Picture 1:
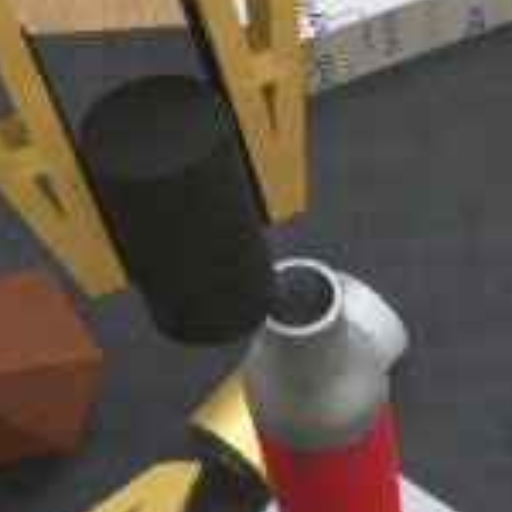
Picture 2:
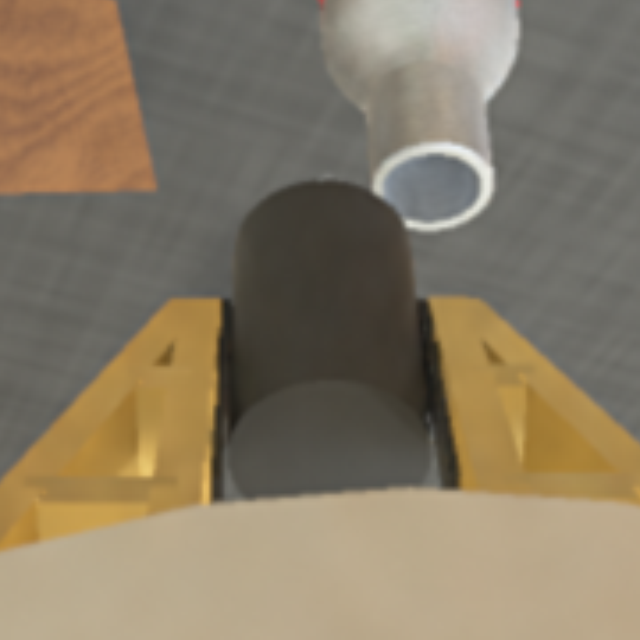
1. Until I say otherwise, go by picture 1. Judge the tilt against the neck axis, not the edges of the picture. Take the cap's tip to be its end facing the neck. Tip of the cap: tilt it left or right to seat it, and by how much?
Left by 3°
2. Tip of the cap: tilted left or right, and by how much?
Right by 3°
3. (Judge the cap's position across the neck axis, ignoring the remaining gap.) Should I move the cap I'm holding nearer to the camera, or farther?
I should move it farther.
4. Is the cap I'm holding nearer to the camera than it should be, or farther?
It's nearer than it should be.
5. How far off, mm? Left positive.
10 mm
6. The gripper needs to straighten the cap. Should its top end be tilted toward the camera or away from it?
toward
